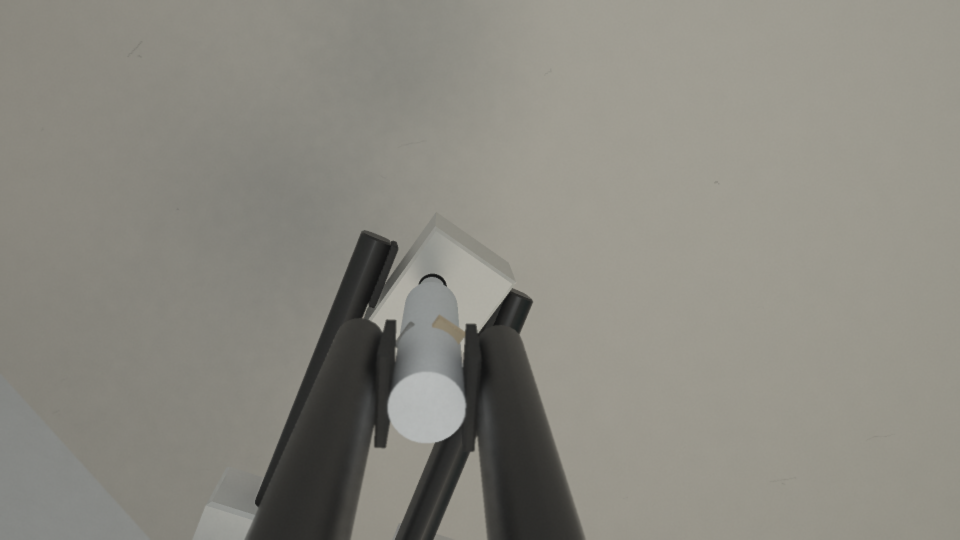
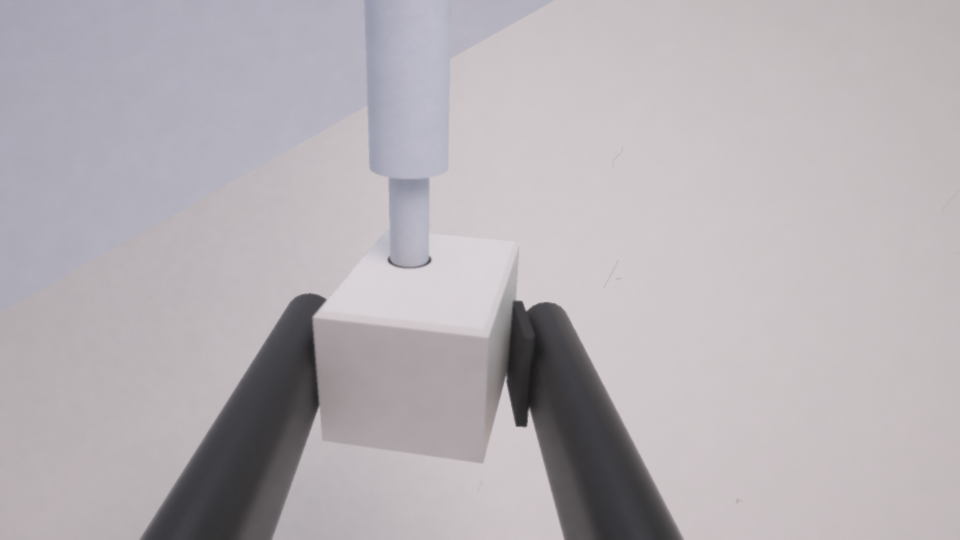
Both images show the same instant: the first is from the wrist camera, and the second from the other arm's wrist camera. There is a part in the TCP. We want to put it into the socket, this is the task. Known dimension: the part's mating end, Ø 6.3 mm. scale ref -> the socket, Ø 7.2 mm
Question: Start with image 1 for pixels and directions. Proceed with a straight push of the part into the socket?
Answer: Yes. It's lined up and straight, so push it straight in.
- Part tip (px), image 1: [431, 289]
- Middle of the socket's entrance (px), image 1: [432, 287]
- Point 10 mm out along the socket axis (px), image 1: [431, 298]
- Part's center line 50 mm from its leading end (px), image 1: [428, 364]
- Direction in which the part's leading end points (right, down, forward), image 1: [-0.05, -0.26, 0.97]
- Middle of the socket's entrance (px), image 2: [409, 259]
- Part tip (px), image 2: [409, 259]
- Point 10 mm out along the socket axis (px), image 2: [408, 201]
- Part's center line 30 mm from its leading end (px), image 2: [408, 69]
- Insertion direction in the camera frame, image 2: [-0.03, 0.91, 0.42]
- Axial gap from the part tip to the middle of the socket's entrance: 0.2 mm
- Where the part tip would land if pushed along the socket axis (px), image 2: [409, 260]
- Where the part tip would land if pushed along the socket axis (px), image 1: [431, 288]
